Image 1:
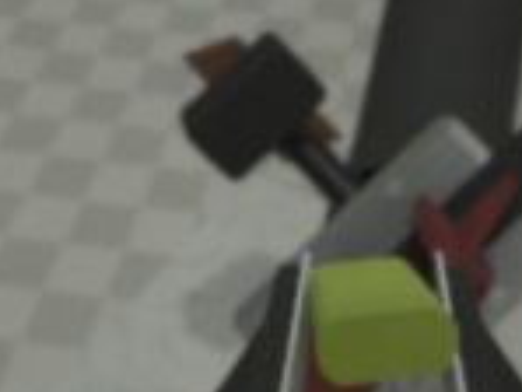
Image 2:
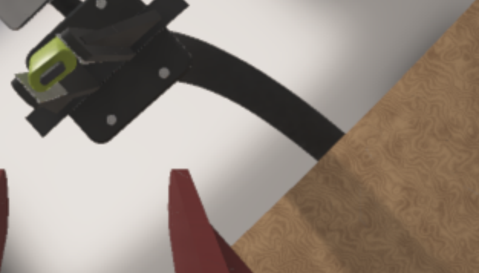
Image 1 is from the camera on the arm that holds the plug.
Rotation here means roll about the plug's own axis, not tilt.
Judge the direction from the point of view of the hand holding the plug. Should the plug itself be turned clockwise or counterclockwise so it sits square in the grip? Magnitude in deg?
6 degrees clockwise
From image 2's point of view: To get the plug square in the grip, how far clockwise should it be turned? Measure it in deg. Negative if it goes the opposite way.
-6
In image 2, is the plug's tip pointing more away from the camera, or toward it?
Toward
